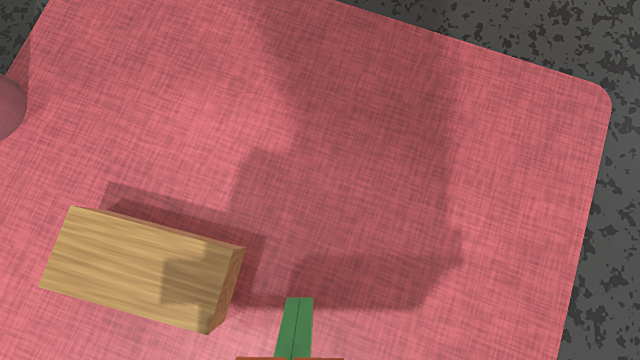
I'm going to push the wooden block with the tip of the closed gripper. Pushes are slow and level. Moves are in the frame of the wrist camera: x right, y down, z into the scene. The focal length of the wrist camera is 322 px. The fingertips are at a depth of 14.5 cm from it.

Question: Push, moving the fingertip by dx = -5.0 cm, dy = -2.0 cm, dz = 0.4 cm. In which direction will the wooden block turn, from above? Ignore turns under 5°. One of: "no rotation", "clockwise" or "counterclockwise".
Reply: counterclockwise

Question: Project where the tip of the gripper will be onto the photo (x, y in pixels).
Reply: (192, 262)

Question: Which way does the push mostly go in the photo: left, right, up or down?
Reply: left

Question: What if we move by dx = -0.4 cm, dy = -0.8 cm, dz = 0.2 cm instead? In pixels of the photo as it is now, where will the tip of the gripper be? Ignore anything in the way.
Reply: (292, 288)
